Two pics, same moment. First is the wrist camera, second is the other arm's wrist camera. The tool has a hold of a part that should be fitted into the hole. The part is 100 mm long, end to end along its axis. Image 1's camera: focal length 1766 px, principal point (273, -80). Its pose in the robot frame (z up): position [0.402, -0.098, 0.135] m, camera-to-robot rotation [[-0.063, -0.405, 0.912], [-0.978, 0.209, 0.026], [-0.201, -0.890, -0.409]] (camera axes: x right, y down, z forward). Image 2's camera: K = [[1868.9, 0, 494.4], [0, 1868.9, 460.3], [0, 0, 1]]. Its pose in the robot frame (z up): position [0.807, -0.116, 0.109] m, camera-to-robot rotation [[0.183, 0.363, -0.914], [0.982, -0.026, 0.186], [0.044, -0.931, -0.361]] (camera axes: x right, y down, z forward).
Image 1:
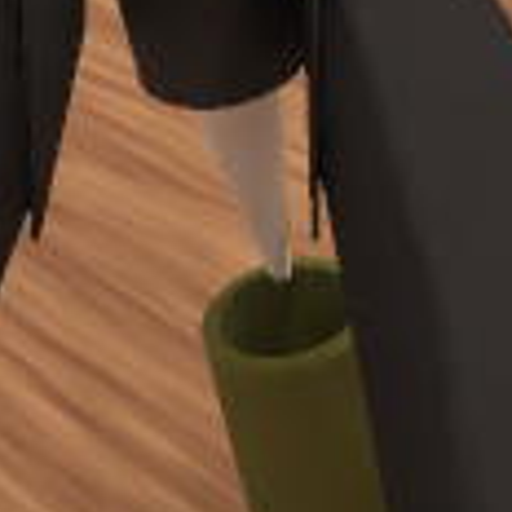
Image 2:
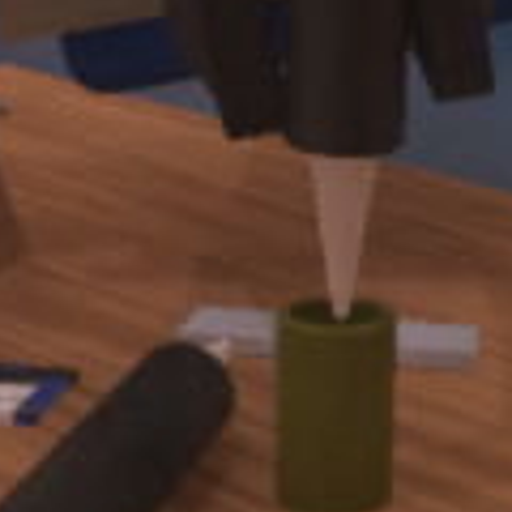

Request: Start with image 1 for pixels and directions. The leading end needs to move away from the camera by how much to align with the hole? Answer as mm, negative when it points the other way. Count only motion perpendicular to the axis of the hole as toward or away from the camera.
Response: -4.6
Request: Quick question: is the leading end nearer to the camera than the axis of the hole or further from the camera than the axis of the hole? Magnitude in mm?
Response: 4.6 mm further
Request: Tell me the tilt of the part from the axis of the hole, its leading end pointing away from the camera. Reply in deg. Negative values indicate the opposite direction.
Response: 0
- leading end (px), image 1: (281, 275)
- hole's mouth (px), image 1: (287, 310)
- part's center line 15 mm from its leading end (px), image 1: (250, 150)
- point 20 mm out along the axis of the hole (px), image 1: (245, 140)
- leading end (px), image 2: (340, 315)
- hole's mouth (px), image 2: (336, 312)
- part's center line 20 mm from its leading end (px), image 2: (343, 178)
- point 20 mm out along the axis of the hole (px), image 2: (338, 177)
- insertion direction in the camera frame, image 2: [-0.04, 0.93, 0.36]
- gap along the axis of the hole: 1.0 mm
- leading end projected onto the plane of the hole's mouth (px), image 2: (340, 321)
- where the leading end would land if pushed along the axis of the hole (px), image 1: (283, 283)
